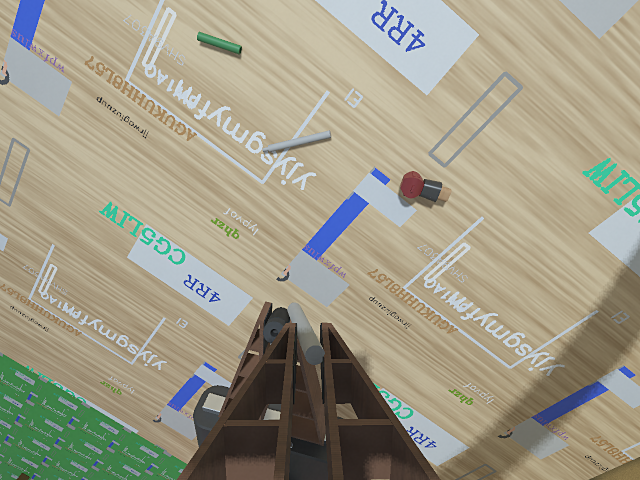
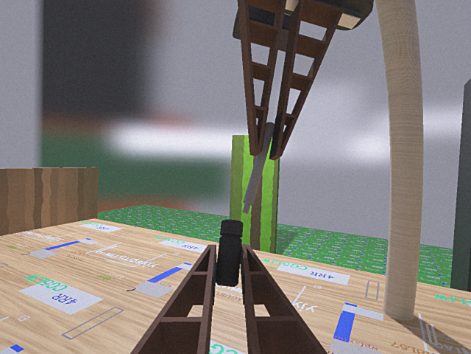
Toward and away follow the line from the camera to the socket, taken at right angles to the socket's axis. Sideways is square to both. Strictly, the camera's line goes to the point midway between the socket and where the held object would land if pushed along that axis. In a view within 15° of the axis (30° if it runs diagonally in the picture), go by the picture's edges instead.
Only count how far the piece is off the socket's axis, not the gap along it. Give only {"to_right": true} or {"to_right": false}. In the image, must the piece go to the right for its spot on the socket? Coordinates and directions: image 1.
{"to_right": false}

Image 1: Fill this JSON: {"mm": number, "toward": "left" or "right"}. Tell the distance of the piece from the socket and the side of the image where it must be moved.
{"mm": 3.9, "toward": "left"}

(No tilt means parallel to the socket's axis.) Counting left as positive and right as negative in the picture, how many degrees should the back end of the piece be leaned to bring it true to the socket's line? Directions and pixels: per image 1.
11°

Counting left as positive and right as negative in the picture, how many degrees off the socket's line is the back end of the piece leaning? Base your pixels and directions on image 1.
-11°

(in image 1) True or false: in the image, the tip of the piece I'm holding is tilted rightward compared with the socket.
False

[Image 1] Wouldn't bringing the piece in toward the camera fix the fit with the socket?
No
